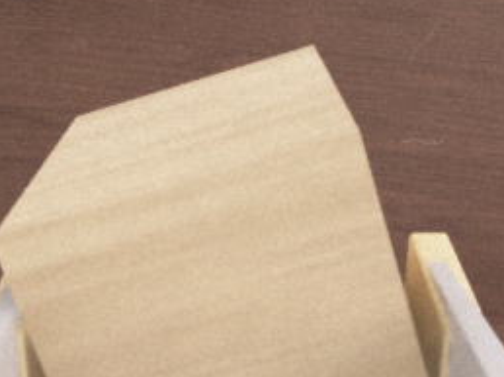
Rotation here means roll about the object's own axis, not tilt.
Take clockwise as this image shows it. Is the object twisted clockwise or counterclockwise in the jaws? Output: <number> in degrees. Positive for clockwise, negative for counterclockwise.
-17
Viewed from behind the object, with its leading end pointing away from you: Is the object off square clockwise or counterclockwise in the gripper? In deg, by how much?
17 degrees counterclockwise
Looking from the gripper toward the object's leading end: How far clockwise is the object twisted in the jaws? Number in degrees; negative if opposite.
-17
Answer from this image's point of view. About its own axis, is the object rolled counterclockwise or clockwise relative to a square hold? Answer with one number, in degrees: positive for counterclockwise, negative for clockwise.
17
